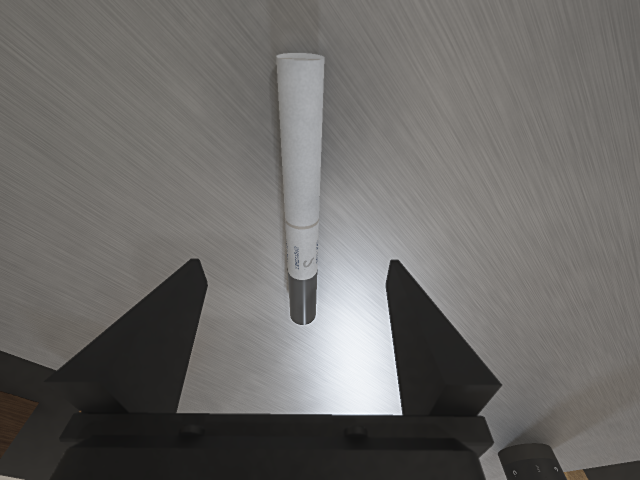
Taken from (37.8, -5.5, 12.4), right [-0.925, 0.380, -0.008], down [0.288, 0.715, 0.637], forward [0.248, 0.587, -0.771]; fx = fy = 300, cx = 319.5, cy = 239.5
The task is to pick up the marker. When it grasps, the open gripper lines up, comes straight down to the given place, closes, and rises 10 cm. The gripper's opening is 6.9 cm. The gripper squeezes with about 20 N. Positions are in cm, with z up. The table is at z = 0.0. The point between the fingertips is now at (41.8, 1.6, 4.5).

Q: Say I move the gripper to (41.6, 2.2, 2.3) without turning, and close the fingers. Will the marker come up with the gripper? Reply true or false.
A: false

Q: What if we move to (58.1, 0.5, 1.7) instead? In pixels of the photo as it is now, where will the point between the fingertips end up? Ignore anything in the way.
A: (25, 299)

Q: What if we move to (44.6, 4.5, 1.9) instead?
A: (274, 286)

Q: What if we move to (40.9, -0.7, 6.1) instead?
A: (283, 250)

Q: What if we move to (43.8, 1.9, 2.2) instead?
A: (262, 251)

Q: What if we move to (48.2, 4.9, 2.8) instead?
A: (216, 318)

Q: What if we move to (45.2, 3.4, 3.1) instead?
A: (248, 293)

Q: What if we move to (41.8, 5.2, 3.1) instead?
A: (329, 299)
